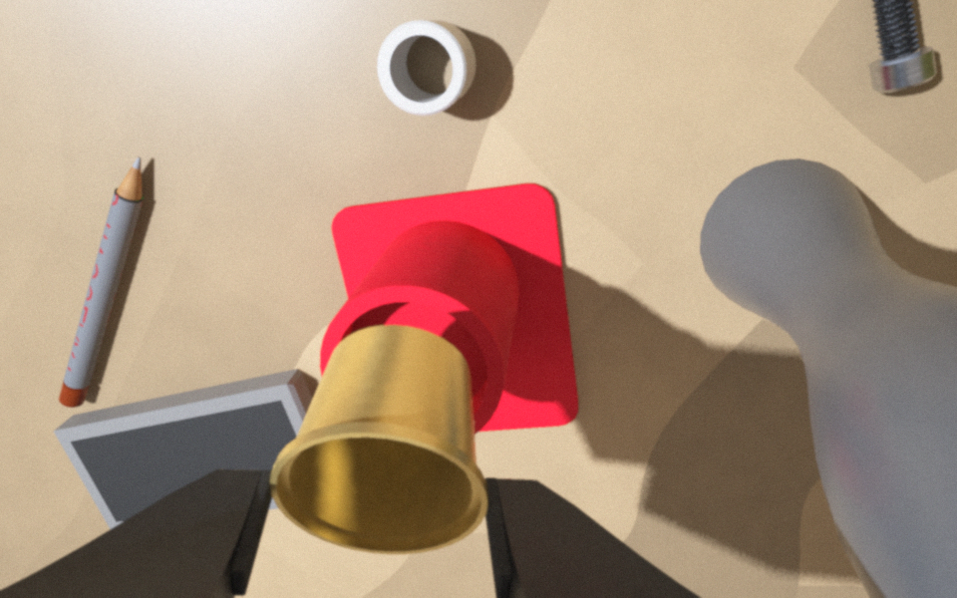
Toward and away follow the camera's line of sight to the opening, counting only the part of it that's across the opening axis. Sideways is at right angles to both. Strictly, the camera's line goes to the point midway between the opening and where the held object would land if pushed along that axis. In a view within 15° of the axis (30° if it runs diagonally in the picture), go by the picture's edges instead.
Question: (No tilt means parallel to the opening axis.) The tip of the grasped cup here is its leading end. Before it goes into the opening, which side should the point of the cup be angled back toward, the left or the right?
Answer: It should be angled back toward the right.
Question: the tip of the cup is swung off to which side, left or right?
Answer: left
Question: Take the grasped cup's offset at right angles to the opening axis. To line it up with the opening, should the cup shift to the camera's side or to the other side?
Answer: the other side
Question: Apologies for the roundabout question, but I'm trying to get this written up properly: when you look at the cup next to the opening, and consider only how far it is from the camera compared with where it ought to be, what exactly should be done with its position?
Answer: Move it farther from the camera
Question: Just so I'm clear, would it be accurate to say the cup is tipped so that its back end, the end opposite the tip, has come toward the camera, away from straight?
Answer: No
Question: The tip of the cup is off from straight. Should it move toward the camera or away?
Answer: away
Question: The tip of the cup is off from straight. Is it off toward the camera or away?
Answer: toward
